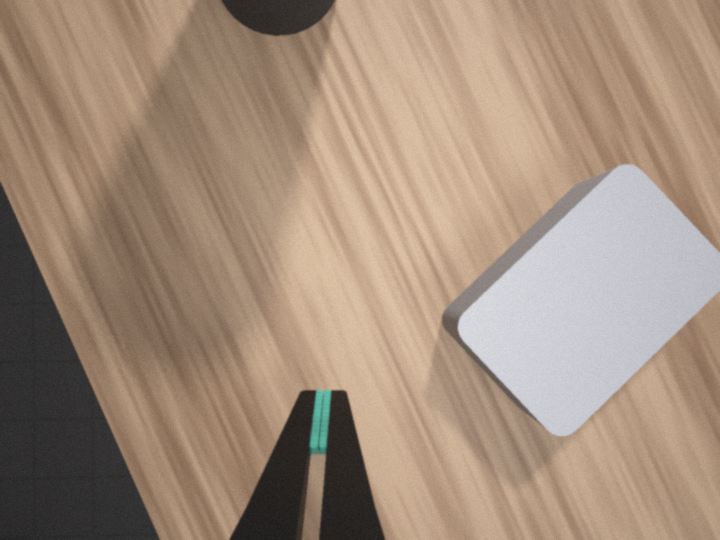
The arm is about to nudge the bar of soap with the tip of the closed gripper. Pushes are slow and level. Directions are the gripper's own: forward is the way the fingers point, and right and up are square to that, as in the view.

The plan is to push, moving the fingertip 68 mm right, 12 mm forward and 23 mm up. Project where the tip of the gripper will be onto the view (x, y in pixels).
(518, 318)

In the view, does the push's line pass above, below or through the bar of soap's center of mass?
Through it

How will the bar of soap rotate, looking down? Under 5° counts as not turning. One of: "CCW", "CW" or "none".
none
